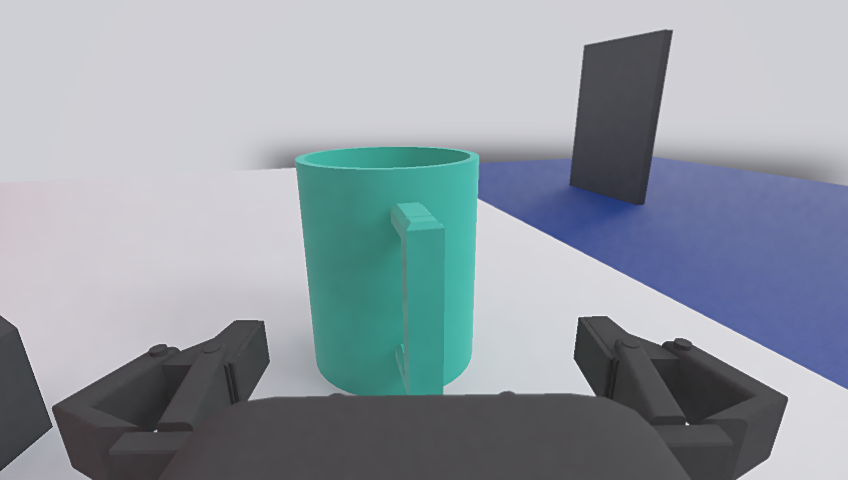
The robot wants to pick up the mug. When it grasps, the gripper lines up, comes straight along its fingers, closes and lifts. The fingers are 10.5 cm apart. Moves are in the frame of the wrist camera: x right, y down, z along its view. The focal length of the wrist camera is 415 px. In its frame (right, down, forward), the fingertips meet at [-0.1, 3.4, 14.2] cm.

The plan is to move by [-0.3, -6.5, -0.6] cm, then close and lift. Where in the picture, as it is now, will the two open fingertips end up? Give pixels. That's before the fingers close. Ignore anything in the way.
[249, 147] and [572, 144]

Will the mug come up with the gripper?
No
